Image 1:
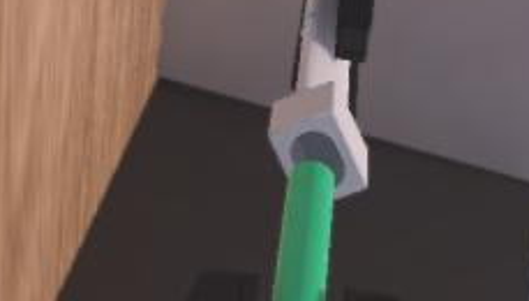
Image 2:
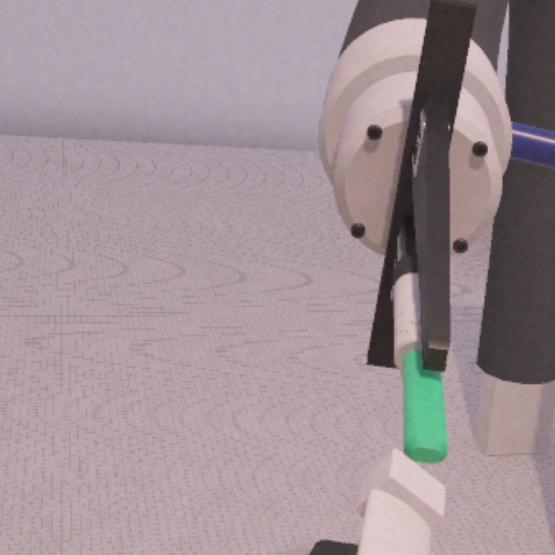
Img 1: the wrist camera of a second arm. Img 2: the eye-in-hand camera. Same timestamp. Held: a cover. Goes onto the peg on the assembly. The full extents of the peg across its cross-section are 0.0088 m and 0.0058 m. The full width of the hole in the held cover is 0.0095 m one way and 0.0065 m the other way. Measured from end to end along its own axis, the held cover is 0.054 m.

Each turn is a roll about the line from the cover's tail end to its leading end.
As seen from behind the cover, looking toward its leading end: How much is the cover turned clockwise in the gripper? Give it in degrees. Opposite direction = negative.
31
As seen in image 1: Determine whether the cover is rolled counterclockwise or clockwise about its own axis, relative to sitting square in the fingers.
counterclockwise
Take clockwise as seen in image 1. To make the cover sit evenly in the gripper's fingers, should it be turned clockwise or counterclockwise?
clockwise
